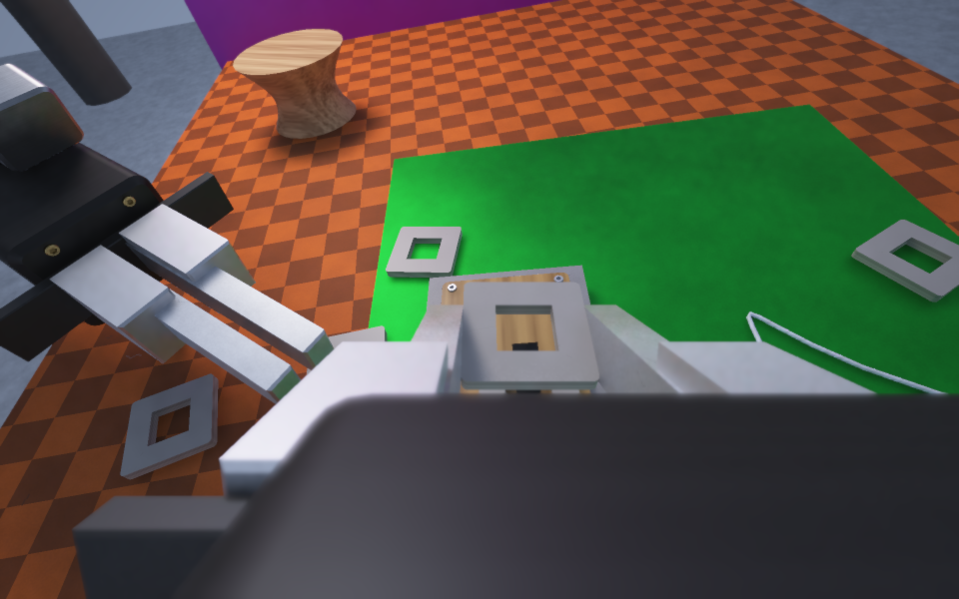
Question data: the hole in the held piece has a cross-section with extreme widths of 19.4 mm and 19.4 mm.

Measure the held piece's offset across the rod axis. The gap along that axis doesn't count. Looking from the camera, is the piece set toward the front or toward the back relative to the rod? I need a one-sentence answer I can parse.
It is set toward the front.

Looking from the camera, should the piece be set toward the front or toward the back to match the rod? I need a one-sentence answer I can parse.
It should be set toward the back.

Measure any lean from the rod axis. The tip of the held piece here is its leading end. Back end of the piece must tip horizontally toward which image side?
Left

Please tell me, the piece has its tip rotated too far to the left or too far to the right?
Too far to the left.

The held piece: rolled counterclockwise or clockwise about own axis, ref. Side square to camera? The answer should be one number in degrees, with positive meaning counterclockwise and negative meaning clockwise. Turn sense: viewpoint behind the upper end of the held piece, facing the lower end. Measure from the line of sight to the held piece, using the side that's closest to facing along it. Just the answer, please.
9

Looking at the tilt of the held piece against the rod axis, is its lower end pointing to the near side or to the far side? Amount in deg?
Near side, 3°

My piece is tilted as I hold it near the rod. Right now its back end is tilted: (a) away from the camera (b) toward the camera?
a
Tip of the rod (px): [525, 353]
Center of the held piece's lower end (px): [524, 336]
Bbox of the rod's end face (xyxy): [512, 342, 540, 365]
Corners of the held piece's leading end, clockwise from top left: [464, 292], [576, 292], [597, 390], [461, 390]
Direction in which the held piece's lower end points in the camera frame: [0.00, 0.68, 0.73]
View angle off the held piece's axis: 38°

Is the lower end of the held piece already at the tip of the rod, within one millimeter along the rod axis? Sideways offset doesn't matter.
No
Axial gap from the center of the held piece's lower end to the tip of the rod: 12 mm
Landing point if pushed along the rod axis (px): [525, 355]
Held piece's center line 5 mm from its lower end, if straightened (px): [523, 327]
